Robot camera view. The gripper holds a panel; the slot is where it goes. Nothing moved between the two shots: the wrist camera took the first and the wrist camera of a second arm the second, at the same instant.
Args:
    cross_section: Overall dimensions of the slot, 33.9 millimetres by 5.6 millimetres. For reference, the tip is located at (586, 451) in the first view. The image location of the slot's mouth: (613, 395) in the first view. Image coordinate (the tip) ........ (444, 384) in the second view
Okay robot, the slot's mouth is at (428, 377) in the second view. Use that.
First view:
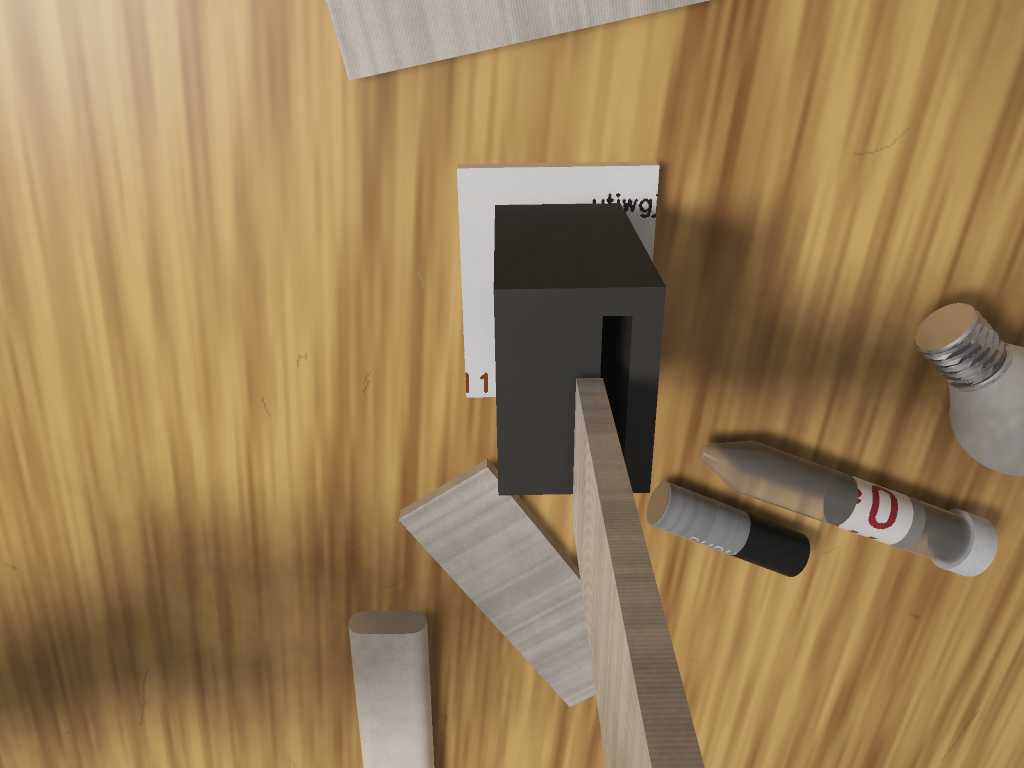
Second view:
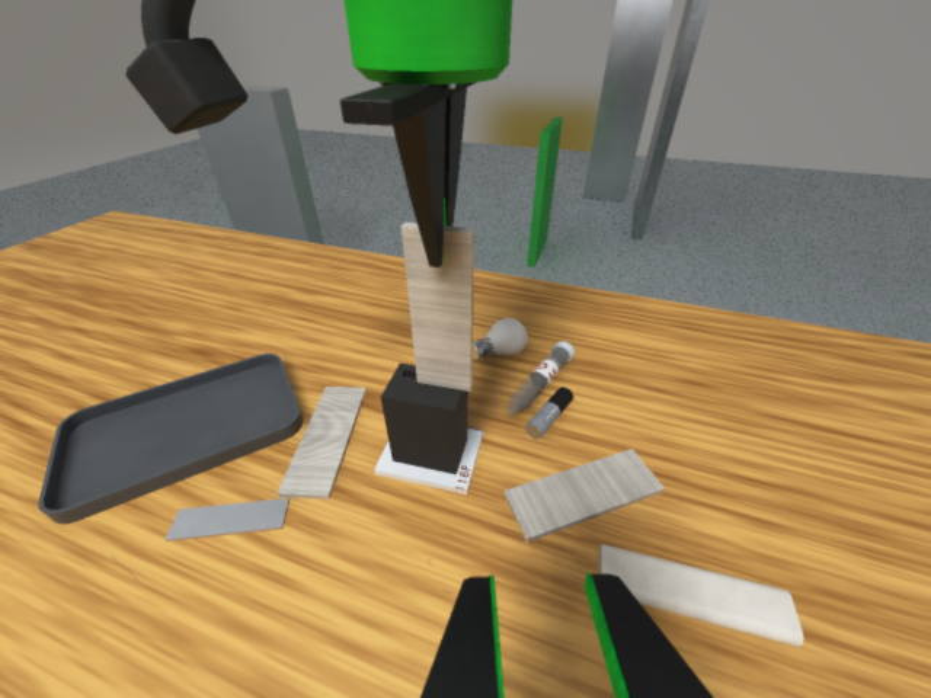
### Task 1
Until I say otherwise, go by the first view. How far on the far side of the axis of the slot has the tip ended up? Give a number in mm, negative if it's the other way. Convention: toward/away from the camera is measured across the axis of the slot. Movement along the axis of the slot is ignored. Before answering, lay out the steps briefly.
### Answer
The first view: tip at (586, 451), slot at (613, 395)
The second view: tip at (444, 384), slot at (428, 377)
Let g be the gap along the axis, d the offset away from the first view's camera, and s the offset to the right in the first view
s ≈ -7.7 mm
In the first view it looks 9.5 mm out along the axis: 0.48 g + 0.88 d + 0.04 s = 9.5
In the second view it looks -5.0 mm out along the axis: 0.74 g - 0.09 d + 0.67 s = -5.0
Solving: g = 1.5 mm, d = 10.3 mm
Final answer: 10.3
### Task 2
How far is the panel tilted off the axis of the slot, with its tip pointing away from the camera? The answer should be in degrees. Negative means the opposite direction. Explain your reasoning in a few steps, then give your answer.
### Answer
If it were straight, the panel would be seen about 32° from end-on
It's seen about 32° from end-on
Its rear end leans 32 - 32 = 0°
Final answer: 0
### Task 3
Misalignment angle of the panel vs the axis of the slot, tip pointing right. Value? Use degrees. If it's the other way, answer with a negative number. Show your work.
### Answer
Tip at (586, 451)
50 mm back along its center line: (619, 628)
If it were straight, that would be at (619, 628)
The difference has a component of 0.0 px left
At about 6.79 px/mm, that's 0.0 / 6.79 = 0.0 mm
Its rear end leans asin(0.0 / 50) = 0° that way
Final answer: 0
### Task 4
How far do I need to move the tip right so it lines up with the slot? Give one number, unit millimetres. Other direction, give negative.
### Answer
7.7
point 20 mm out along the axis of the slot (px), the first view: (628, 448)
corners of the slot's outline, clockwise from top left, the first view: (602, 316), (632, 315), (623, 468), (596, 468)
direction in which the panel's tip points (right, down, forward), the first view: [-0.01, -0.45, 0.89]
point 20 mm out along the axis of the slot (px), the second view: (426, 352)
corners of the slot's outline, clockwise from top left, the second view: (404, 370), (456, 378), (453, 384), (401, 375)
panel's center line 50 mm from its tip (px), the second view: (441, 315)
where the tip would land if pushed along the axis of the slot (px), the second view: (444, 385)
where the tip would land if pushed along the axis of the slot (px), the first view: (586, 448)
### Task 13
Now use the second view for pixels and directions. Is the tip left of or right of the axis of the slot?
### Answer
right
